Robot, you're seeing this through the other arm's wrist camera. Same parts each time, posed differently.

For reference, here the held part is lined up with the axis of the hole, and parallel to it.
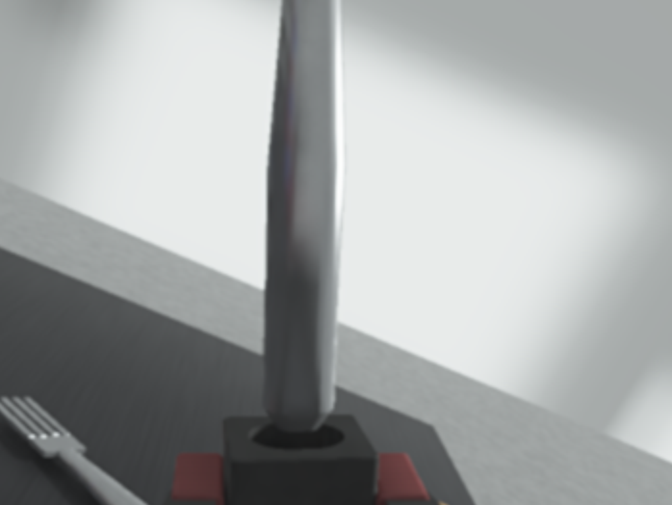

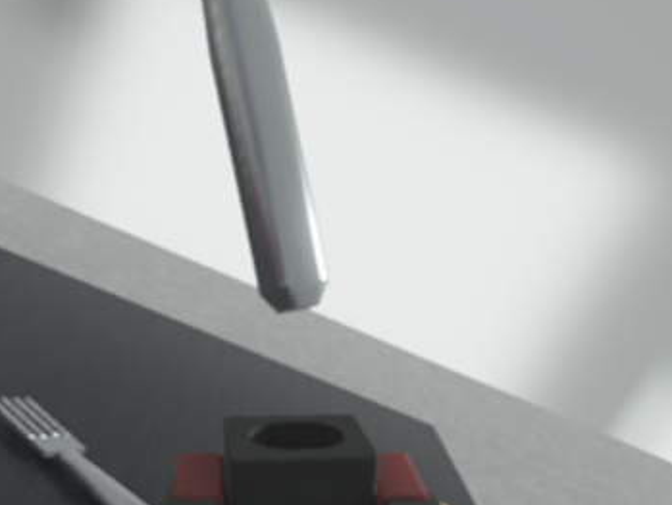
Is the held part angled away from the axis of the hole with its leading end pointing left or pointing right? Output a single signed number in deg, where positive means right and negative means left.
+14
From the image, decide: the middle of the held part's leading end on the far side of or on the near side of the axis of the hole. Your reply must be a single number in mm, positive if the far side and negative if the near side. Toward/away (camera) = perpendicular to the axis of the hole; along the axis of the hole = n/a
+1.9

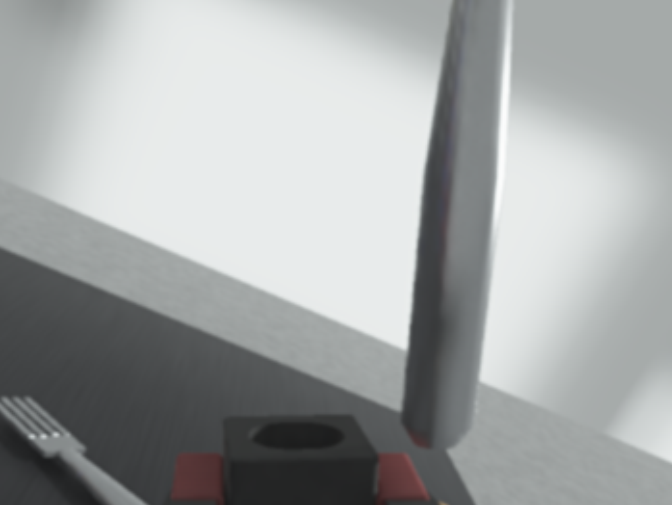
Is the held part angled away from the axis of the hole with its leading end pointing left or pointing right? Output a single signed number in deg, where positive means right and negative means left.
0
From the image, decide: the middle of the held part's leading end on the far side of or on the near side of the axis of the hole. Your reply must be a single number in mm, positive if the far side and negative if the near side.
-0.4

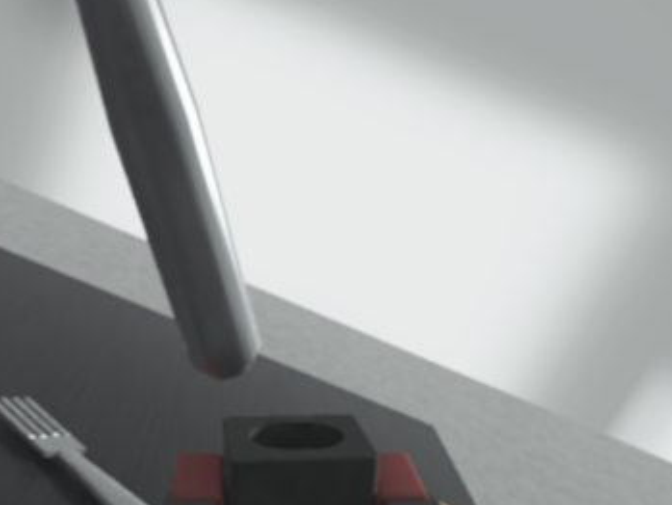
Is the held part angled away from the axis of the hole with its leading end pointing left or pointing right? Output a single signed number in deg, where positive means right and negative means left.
+13
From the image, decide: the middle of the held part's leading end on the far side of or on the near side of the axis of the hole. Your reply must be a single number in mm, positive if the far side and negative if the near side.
-1.5

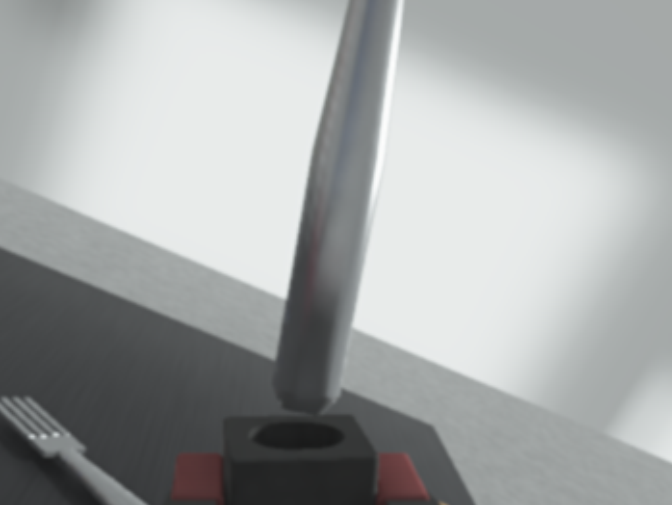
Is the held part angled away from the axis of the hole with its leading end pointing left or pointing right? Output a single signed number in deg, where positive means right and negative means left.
-8
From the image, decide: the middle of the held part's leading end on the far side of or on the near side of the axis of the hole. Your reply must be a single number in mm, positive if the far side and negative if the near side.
+4.2

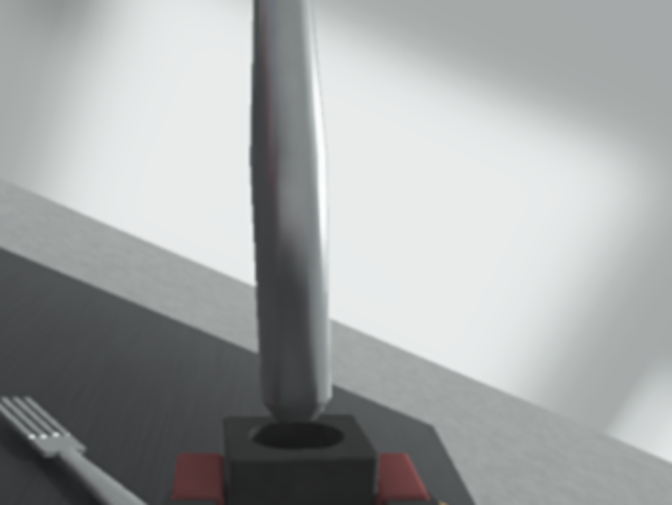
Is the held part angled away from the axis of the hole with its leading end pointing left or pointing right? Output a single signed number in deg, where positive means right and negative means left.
+4
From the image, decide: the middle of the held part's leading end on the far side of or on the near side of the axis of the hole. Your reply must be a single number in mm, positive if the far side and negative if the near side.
+1.9

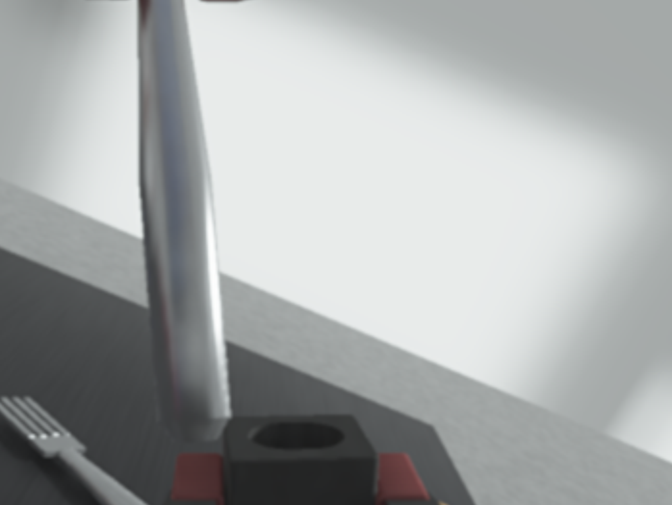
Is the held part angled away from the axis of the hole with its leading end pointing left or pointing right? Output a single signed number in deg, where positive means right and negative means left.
+5
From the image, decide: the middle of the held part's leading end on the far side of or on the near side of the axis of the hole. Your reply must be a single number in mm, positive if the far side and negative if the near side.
-6.1

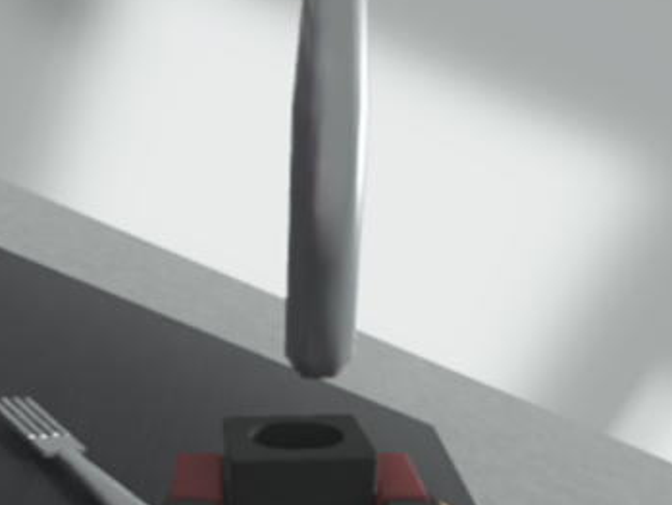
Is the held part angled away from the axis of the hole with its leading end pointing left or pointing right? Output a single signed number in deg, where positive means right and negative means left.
0
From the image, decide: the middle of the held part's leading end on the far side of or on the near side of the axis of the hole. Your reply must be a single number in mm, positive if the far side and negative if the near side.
+4.9
